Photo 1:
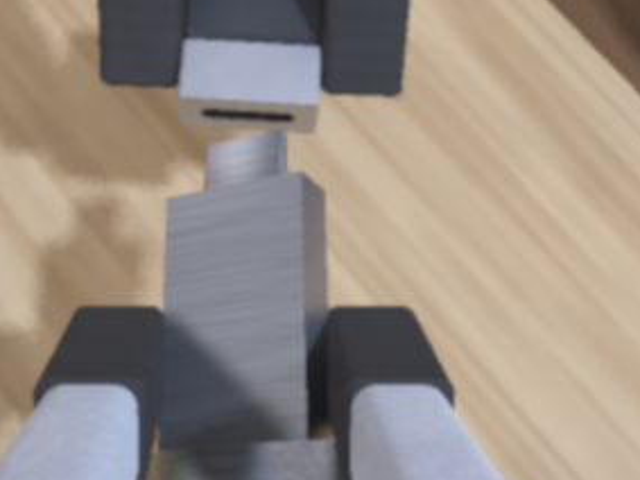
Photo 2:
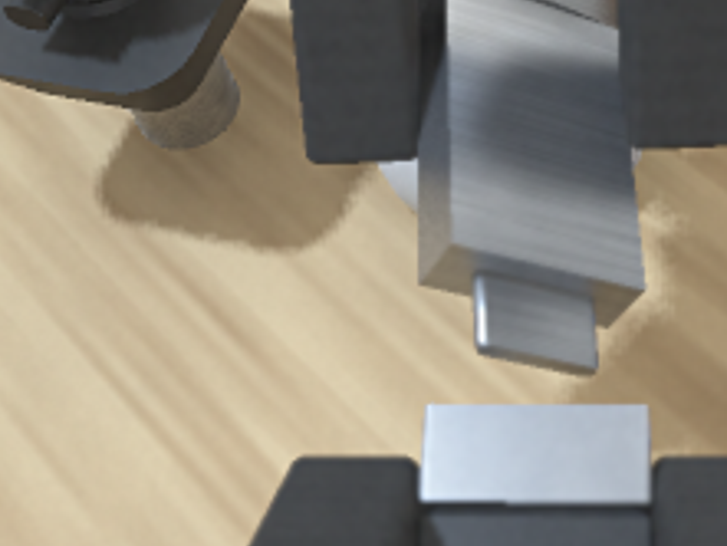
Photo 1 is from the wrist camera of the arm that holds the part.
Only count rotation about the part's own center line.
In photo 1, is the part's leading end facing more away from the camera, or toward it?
away

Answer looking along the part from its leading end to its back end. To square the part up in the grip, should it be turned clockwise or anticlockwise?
anticlockwise

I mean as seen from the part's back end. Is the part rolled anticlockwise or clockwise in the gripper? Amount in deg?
anticlockwise, 28°

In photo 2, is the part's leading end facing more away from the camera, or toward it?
toward
